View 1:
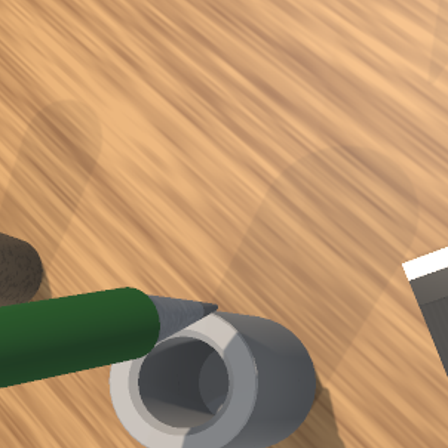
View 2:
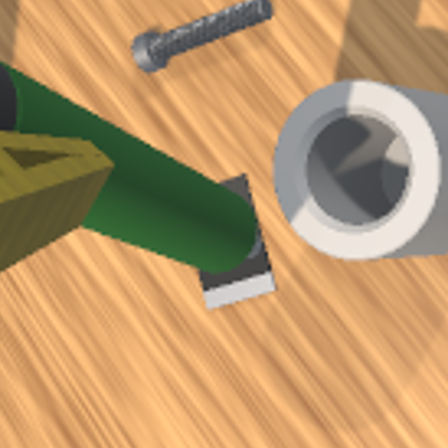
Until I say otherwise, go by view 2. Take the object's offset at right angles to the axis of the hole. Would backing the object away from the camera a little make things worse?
Yes
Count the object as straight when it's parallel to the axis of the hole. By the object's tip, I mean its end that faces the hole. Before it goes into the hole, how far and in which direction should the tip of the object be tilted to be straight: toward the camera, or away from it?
14° toward the camera
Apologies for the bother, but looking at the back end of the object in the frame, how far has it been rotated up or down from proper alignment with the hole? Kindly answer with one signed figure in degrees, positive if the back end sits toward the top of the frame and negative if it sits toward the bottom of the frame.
+8°
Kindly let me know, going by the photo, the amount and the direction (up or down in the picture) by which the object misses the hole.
Down, 14.6 mm
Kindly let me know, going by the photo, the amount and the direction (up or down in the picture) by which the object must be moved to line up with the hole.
Up, 14.6 mm
